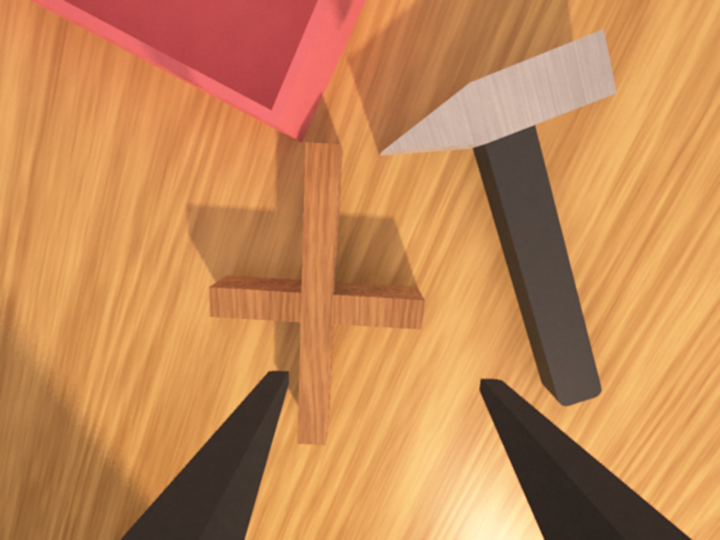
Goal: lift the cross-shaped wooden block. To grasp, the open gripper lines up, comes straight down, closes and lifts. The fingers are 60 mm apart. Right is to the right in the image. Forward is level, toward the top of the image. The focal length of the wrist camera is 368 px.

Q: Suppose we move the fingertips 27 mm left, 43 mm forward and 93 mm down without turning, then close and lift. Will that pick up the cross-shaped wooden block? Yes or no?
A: Yes

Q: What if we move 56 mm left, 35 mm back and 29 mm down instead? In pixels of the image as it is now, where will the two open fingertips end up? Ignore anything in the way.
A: (172, 415) and (317, 421)

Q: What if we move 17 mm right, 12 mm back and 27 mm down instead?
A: (345, 370) and (498, 375)

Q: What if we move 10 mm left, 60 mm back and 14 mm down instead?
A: (277, 497) and (431, 503)

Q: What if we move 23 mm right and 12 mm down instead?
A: (362, 359) and (535, 365)
